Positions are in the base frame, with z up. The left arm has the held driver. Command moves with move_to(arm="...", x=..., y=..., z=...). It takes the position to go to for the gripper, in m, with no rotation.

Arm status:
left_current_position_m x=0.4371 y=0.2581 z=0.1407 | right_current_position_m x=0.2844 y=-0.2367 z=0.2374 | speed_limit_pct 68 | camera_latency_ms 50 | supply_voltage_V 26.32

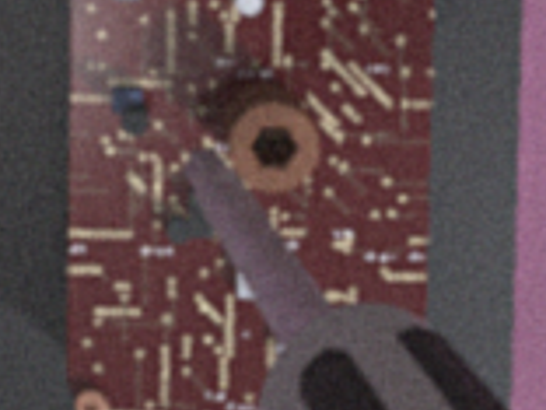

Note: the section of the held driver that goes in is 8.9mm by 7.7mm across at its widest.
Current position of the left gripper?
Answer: x=0.4371 y=0.2581 z=0.1407

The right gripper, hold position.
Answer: move_to(arm="right", x=0.2844, y=-0.2367, z=0.2374)
